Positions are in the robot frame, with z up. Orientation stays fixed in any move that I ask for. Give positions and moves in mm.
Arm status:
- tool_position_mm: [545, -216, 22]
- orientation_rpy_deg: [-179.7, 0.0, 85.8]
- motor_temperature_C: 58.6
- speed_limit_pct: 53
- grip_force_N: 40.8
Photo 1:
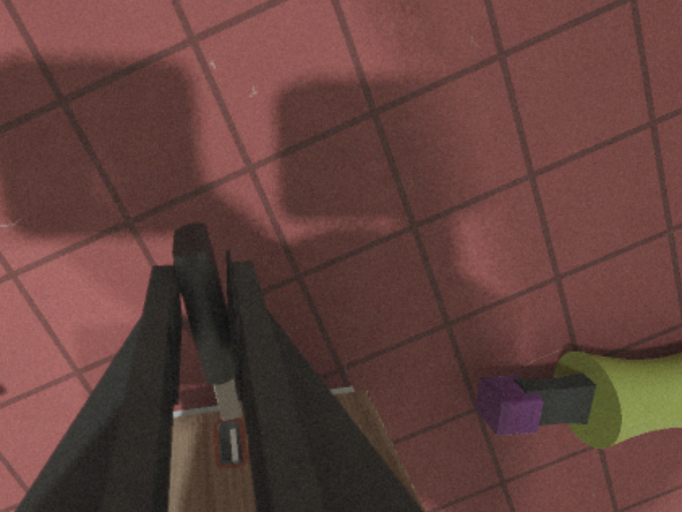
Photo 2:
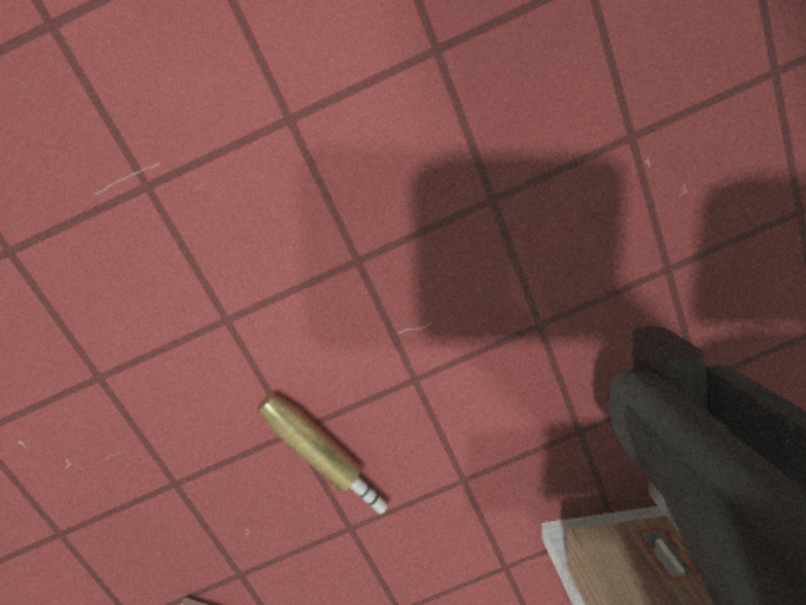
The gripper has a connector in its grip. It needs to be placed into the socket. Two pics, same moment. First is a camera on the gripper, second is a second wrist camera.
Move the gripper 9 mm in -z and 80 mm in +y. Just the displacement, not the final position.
[0, 80, -9]
